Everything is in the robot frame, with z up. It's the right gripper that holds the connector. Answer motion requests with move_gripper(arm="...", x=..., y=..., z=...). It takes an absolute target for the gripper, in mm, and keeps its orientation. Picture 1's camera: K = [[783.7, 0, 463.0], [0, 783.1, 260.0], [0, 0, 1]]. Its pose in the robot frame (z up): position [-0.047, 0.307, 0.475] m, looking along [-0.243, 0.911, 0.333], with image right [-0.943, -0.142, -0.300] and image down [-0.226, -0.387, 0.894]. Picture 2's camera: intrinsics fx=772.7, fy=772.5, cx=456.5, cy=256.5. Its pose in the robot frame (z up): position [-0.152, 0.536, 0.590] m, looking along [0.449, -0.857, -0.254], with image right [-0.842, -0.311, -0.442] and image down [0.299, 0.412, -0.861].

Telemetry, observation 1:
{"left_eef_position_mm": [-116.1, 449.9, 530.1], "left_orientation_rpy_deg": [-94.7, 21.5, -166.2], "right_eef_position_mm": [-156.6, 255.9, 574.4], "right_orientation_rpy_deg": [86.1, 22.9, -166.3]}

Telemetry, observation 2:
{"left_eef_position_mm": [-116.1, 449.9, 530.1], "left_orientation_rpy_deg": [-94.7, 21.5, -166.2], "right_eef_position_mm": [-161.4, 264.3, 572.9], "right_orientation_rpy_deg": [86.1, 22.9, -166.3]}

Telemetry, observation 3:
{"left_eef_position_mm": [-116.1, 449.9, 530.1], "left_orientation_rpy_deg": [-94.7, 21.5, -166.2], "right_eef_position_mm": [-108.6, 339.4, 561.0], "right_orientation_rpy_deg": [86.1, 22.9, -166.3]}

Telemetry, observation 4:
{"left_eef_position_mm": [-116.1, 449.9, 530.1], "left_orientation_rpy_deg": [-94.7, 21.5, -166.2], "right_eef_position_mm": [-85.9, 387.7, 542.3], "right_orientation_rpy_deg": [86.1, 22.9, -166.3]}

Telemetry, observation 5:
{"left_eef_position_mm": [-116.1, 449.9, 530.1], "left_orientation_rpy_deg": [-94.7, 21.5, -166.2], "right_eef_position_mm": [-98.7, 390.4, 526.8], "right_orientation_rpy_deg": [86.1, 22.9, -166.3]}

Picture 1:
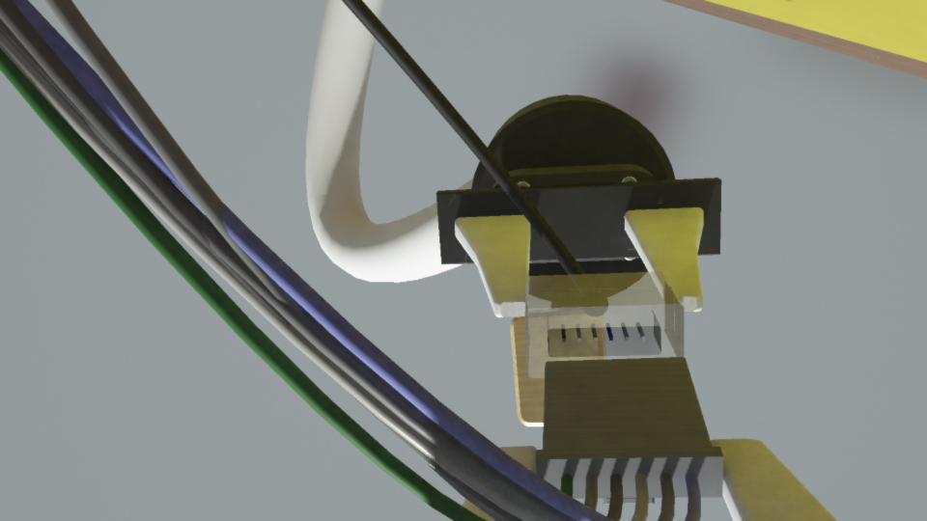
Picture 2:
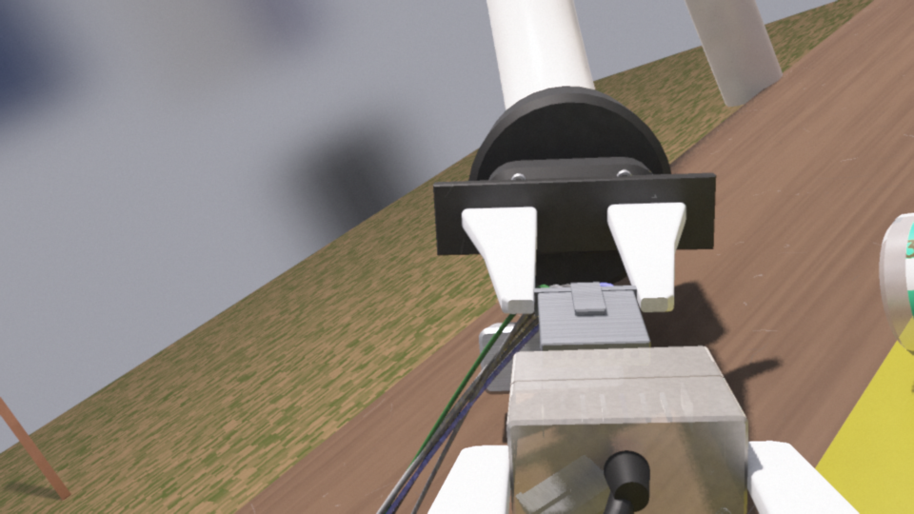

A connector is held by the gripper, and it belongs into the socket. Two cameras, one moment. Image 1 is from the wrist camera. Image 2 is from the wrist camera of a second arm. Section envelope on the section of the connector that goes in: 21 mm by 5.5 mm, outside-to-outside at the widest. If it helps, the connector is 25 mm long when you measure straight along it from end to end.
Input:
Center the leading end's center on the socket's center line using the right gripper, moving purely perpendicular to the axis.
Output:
move_gripper(arm="right", x=-101.1, y=389.3, z=531.7)

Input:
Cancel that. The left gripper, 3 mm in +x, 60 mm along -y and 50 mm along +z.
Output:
move_gripper(arm="left", x=-113.1, y=389.9, z=580.1)

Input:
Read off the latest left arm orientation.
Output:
[-94.7, 21.5, -166.2]
